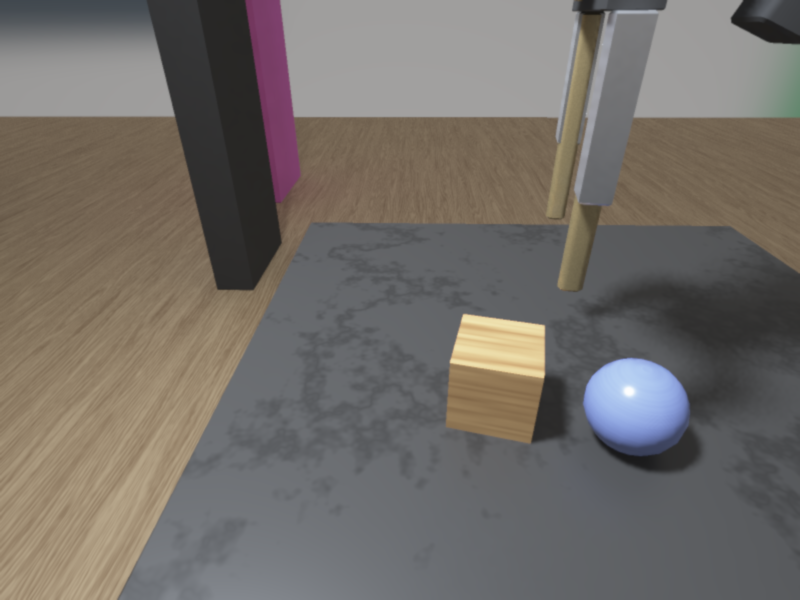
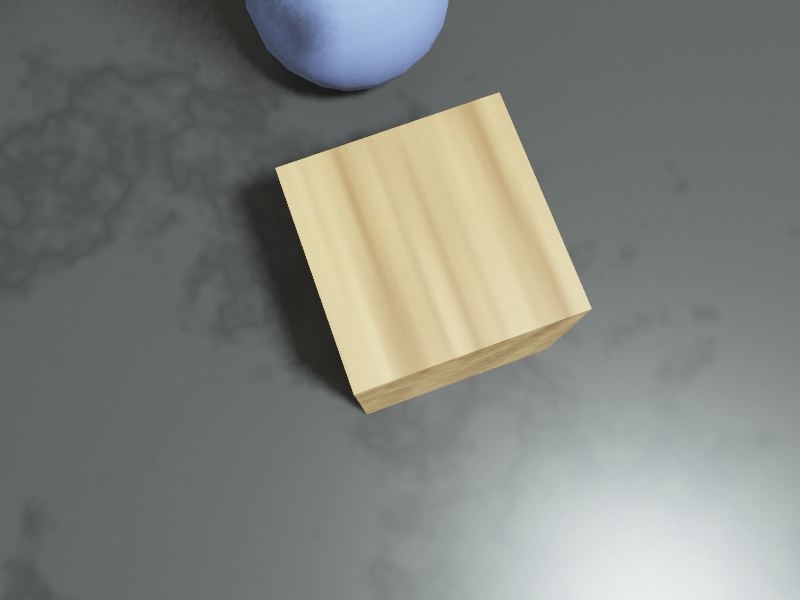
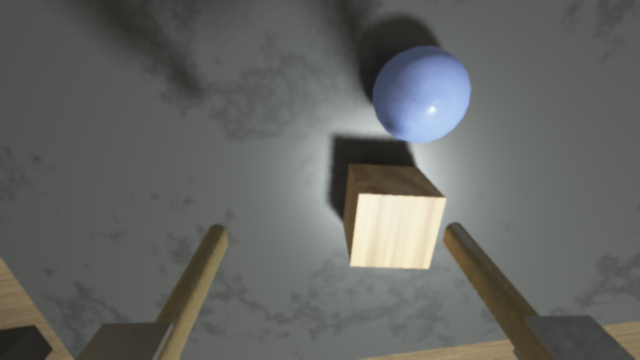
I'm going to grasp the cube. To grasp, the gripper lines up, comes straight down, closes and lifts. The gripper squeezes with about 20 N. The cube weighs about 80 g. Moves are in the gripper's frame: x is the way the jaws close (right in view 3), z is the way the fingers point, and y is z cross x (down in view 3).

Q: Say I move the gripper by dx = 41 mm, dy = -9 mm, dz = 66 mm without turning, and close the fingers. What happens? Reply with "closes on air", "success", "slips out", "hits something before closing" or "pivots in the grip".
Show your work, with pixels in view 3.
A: Open fingertips: [320, 161] and [467, 160]
Their height above the table: 31 mm
Way in: clear.
Between the pads: nothing. They close 7 mm to the side of it.
Answer: closes on air

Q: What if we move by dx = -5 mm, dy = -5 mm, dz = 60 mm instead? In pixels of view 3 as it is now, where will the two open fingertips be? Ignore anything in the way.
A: [244, 172] and [396, 171]

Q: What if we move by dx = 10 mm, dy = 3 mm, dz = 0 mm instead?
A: [253, 239] and [464, 237]
